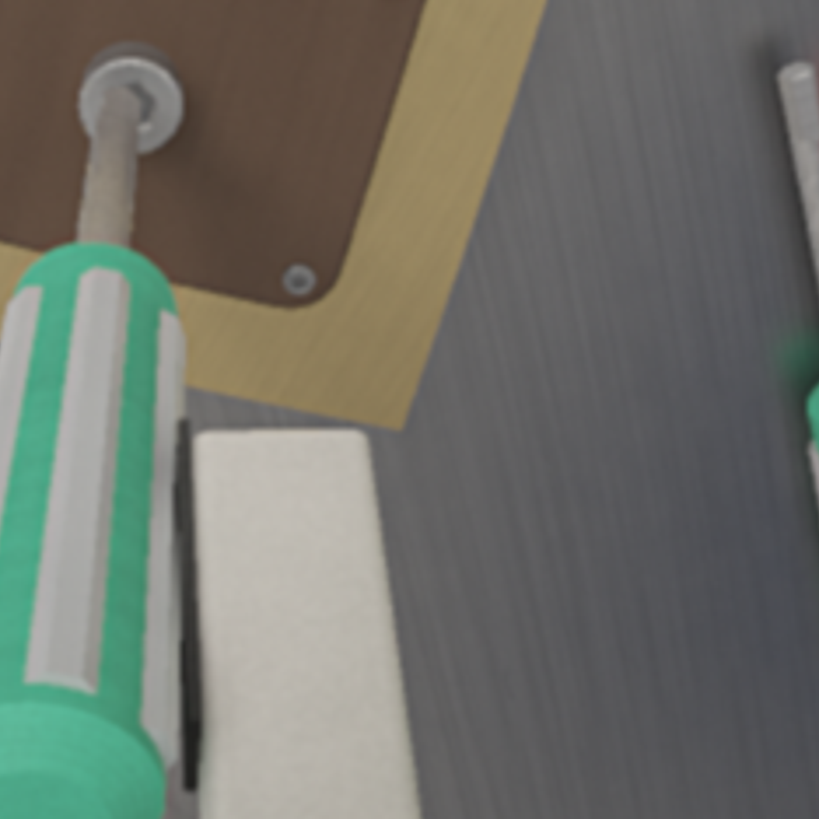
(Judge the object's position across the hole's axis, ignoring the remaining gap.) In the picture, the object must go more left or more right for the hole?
More right
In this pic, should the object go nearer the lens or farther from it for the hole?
Farther
